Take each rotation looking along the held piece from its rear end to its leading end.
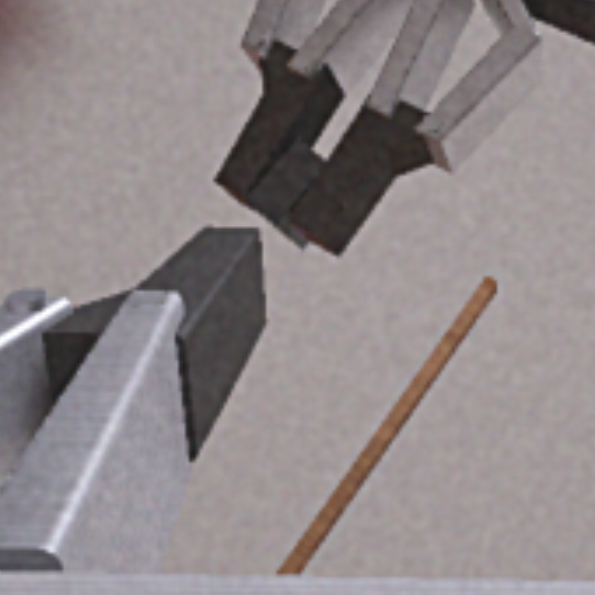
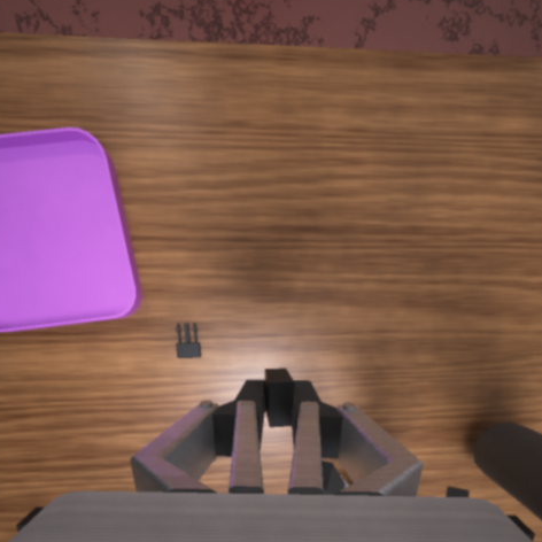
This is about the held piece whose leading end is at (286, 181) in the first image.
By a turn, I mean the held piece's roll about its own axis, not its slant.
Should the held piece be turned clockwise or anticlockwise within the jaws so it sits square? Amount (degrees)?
Clockwise, 9°
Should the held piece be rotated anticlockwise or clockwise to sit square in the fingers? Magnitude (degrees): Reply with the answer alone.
Clockwise, 9°
